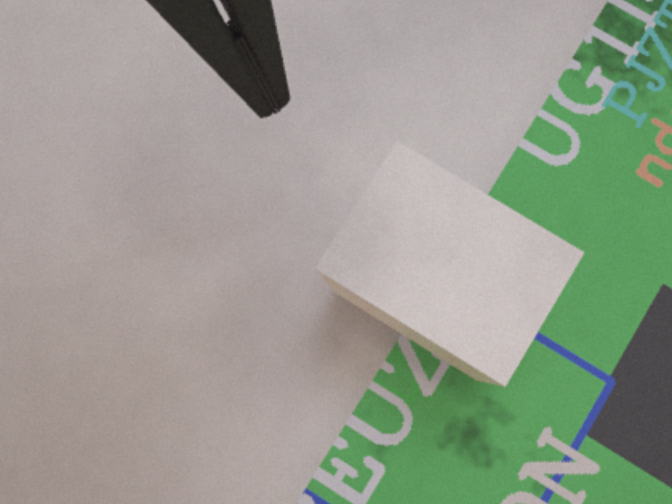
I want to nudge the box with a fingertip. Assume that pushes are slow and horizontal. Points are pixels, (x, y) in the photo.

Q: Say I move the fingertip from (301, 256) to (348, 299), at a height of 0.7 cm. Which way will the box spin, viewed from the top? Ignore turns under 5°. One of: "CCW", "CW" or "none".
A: CCW
